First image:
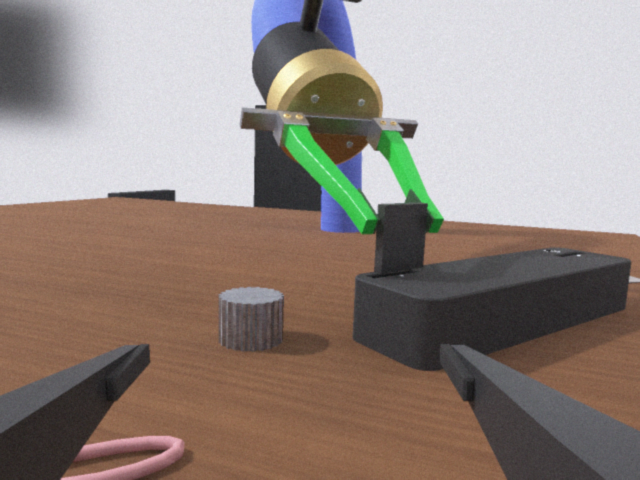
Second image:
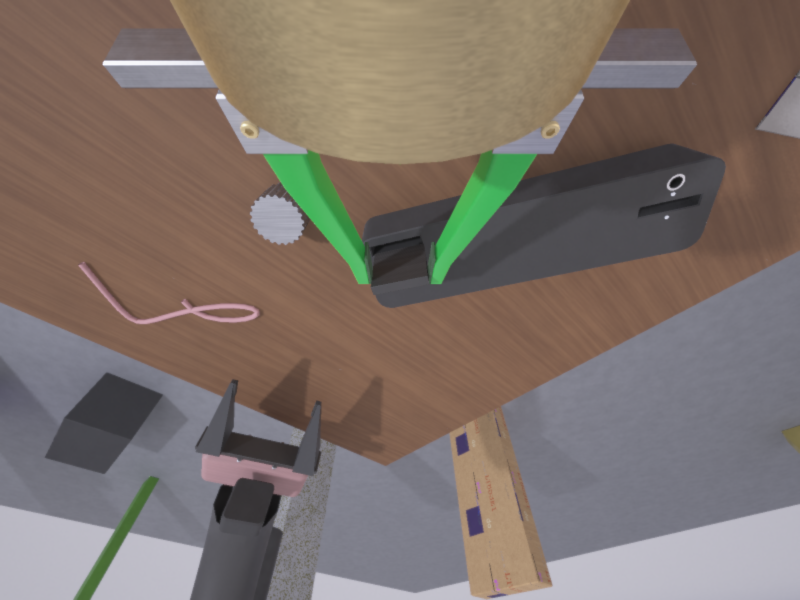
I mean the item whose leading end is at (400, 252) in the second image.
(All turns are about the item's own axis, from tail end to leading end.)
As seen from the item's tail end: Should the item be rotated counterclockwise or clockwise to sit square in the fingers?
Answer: clockwise
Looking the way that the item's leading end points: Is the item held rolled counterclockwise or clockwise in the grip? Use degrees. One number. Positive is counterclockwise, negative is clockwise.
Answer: 14
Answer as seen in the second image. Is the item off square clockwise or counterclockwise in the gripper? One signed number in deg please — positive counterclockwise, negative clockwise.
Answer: 14
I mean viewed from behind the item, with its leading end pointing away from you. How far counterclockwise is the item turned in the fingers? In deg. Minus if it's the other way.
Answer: 14
